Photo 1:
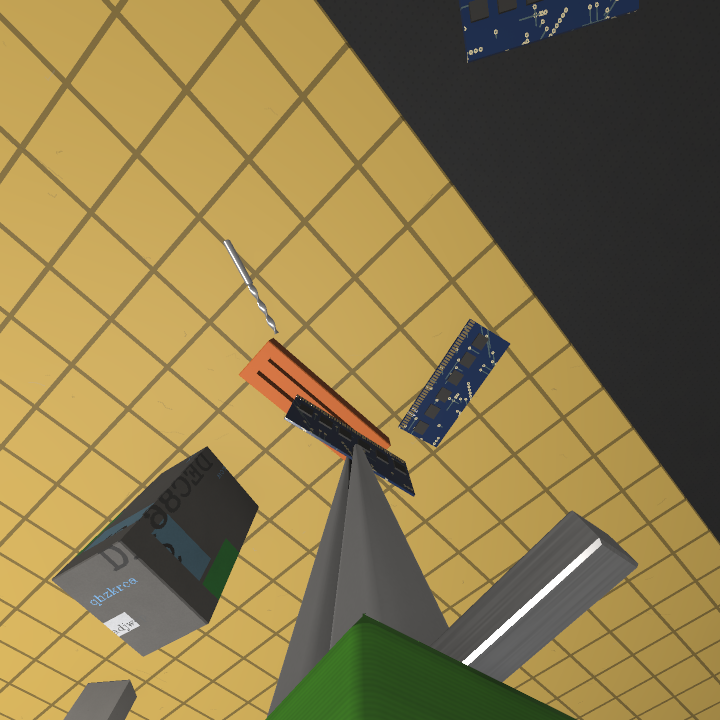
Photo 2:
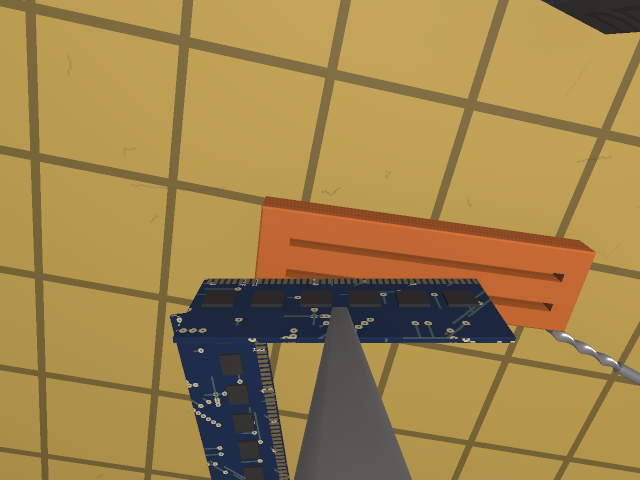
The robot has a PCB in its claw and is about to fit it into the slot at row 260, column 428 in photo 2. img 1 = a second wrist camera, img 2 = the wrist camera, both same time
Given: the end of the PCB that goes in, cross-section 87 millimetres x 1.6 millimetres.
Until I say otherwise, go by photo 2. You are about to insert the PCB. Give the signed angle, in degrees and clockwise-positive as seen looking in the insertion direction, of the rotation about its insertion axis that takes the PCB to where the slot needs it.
+8.4°
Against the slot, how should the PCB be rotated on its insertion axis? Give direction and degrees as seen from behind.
Clockwise 8.4°
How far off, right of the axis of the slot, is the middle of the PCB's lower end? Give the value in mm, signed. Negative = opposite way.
-28.7
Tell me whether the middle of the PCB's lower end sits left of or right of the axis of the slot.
left
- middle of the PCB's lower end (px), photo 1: (352, 429)
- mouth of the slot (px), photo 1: (311, 415)
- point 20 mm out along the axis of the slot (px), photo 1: (306, 431)
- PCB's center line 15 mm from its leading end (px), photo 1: (352, 441)
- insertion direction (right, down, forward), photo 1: [-0.02, -0.25, 0.97]
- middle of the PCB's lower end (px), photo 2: (340, 280)
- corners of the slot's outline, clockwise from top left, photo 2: (293, 237), (562, 274), (559, 282), (291, 246)
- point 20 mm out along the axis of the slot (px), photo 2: (444, 291)
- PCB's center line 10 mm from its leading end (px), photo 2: (341, 295)
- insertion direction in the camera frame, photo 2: [0.00, -0.37, 0.93]
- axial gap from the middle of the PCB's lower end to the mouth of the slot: 0.1 mm
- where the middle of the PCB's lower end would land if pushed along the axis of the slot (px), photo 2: (340, 280)
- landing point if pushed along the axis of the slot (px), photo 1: (352, 429)
